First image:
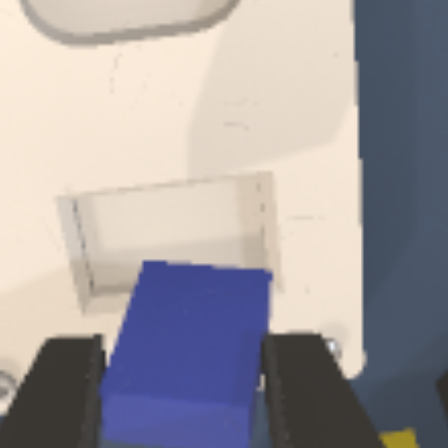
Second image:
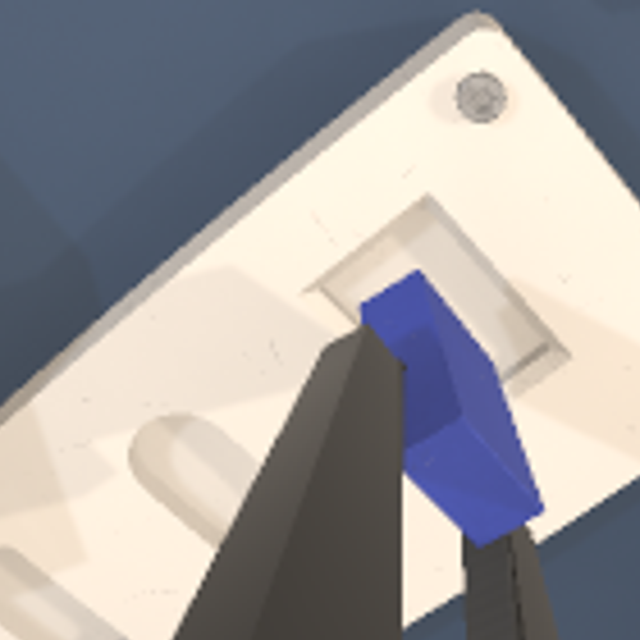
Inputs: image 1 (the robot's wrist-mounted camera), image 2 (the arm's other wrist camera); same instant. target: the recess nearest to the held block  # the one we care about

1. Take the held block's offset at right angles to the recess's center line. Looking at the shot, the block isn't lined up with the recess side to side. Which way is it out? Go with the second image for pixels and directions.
Left
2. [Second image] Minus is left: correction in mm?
1.2 mm
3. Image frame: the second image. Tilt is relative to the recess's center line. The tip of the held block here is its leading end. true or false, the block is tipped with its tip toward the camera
true
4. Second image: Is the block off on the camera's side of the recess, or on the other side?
the camera's side
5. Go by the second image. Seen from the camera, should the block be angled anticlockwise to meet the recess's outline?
Yes
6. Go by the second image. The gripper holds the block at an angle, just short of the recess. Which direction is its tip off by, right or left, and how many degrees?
Left, 5 degrees
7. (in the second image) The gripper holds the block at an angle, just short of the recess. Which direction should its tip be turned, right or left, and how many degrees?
Right, 5 degrees
